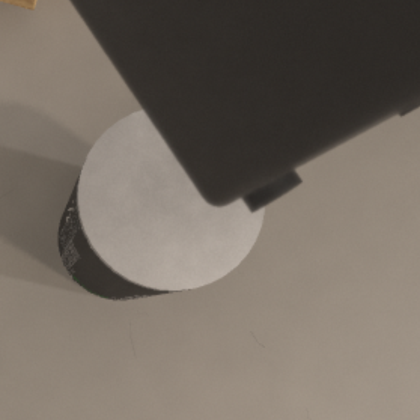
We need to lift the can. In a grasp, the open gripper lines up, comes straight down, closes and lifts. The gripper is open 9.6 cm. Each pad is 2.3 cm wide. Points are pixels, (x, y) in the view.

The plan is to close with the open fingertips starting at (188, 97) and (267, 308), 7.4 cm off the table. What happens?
It slips out as the fingers close.
